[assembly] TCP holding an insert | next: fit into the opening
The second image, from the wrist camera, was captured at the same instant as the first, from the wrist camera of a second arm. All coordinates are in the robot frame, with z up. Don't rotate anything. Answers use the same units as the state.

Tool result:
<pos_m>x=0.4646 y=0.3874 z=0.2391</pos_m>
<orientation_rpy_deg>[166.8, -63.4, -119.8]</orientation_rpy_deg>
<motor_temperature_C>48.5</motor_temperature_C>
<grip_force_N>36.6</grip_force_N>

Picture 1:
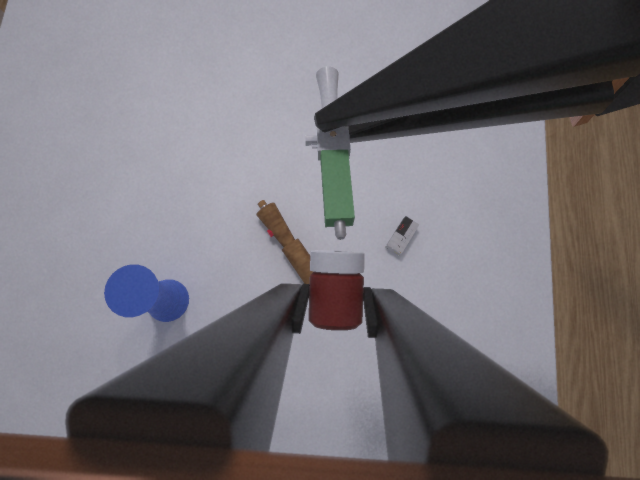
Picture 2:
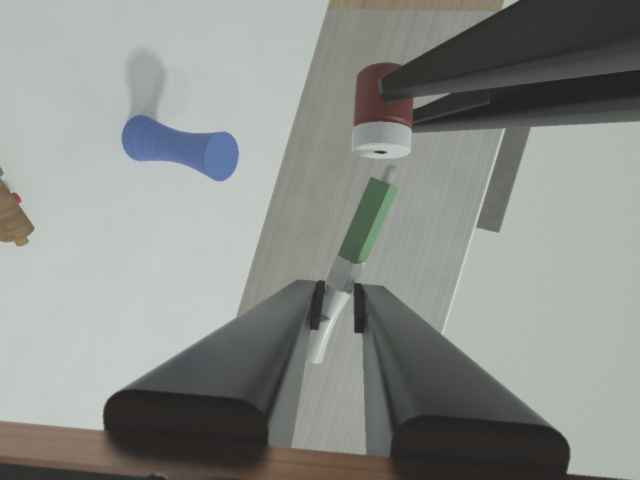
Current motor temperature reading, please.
48.5 C

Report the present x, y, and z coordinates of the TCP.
x=0.4646 y=0.3874 z=0.2391
